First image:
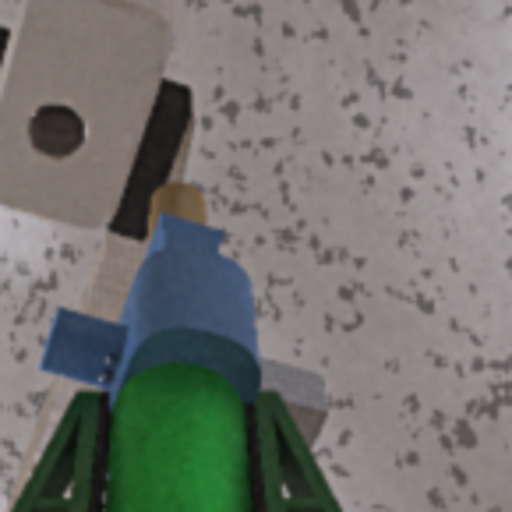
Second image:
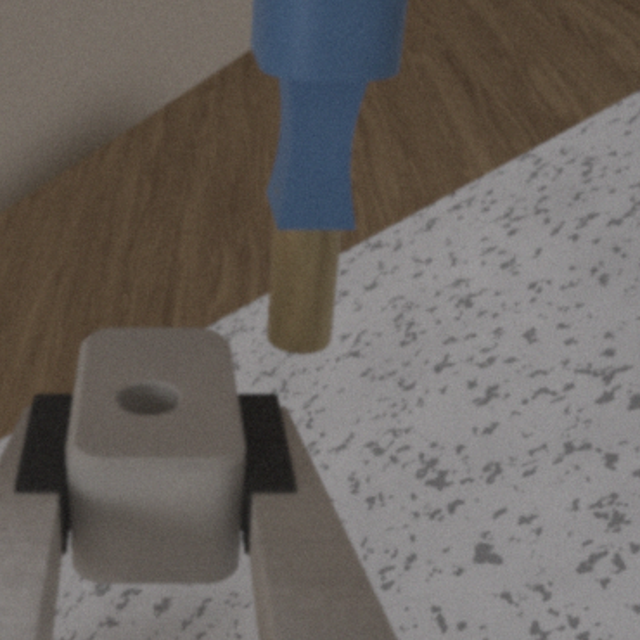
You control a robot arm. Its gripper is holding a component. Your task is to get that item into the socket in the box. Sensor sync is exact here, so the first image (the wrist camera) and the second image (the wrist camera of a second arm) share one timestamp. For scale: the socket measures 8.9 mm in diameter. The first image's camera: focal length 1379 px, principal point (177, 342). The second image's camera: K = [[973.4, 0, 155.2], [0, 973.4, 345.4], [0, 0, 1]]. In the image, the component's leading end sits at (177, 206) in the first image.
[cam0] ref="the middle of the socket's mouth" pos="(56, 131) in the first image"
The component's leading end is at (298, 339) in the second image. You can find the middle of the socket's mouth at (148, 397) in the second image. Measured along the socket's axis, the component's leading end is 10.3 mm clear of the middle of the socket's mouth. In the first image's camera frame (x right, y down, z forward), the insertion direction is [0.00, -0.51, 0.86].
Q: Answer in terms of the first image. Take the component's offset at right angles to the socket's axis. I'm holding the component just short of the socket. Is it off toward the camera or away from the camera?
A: It's off away from the camera.
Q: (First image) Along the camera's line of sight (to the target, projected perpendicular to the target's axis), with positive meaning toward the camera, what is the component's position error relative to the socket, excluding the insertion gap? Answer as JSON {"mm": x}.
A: {"mm": -6.0}
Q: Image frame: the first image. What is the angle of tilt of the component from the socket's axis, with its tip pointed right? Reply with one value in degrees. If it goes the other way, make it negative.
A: 0
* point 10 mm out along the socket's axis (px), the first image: (51, 156)
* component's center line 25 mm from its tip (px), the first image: (178, 284)
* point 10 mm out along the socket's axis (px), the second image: (148, 335)
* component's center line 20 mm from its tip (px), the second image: (309, 200)
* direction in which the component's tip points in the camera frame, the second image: [0.00, 0.88, 0.48]
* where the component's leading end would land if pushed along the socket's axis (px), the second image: (293, 403)
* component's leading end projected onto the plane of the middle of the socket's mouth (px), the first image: (177, 179)
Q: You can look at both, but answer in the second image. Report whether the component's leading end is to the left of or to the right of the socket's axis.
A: right
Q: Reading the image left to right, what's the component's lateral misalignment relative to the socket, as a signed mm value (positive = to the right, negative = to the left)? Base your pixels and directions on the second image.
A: +20.6 mm
